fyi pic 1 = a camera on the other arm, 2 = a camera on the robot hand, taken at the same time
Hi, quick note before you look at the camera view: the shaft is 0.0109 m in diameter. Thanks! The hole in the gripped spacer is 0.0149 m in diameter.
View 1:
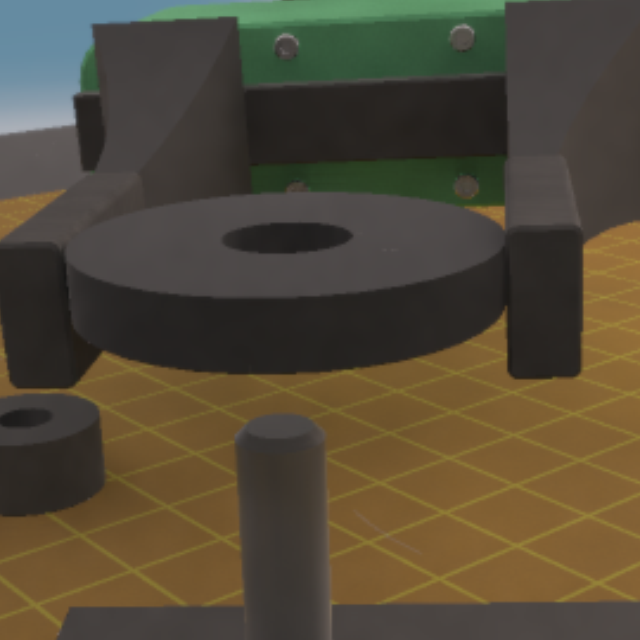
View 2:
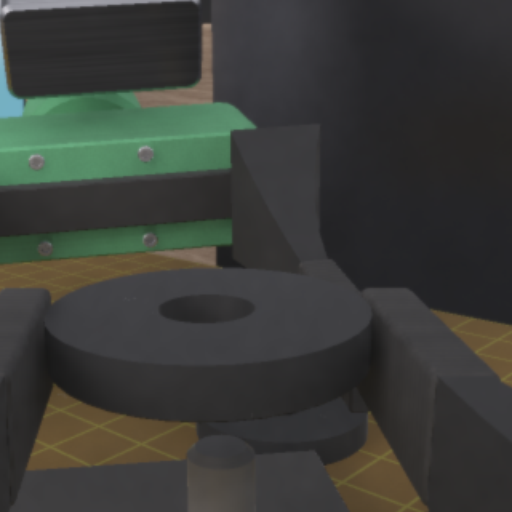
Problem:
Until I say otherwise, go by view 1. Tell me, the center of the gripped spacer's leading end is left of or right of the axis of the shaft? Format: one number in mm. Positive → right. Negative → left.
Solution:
1.7

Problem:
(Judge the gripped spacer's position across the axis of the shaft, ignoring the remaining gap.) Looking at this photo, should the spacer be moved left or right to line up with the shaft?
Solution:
It should be moved left.

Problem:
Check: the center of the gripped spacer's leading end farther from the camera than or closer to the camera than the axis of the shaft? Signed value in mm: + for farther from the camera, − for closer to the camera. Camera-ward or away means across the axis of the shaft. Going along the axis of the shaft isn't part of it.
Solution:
-0.5

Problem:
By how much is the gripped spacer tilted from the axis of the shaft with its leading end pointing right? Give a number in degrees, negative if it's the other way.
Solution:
0
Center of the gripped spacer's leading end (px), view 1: x=289, y=304
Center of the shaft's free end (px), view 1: x=279, y=425
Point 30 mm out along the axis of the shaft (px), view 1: x=268, y=174
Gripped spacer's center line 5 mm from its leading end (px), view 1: x=287, y=262
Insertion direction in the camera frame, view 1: [0.03, 0.93, 0.35]
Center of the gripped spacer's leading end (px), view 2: x=207, y=357
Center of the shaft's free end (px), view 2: x=220, y=445
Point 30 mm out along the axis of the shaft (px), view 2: x=217, y=263
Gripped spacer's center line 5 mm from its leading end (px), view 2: x=206, y=326
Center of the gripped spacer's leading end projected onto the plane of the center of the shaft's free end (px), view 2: x=209, y=445
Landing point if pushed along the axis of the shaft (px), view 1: x=294, y=426
